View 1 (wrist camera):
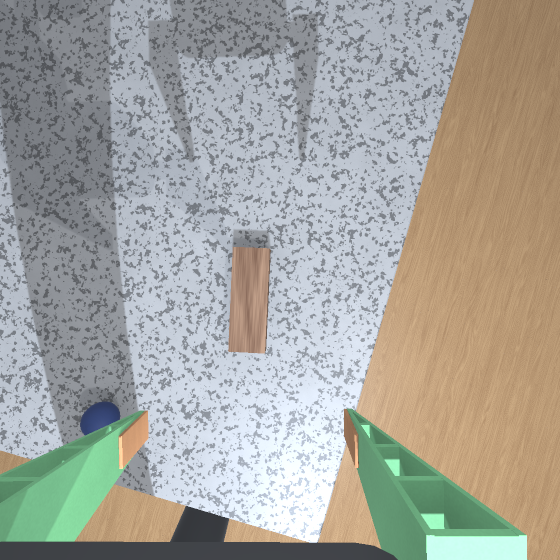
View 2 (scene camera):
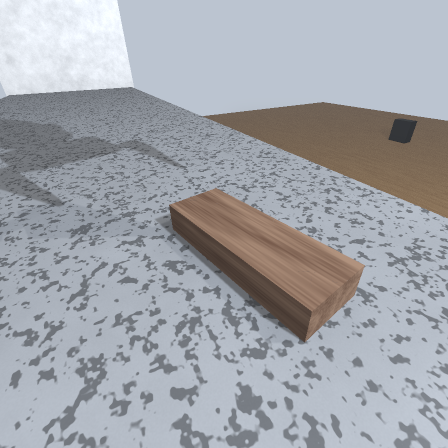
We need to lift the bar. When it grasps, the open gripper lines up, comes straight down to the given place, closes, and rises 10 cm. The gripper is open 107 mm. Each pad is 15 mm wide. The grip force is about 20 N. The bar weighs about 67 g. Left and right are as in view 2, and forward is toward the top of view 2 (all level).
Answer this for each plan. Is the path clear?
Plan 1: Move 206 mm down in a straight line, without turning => No.
